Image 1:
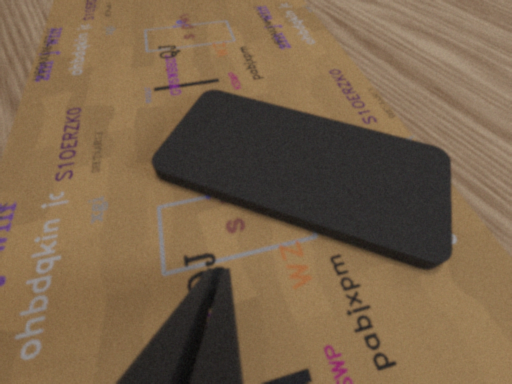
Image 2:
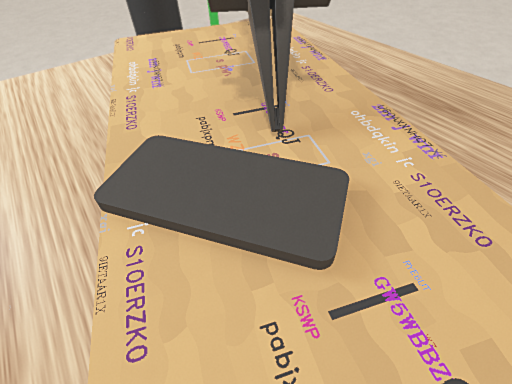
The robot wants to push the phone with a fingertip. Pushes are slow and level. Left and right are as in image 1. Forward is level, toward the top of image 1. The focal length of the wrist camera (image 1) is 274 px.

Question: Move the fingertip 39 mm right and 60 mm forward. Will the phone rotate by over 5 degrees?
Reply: No
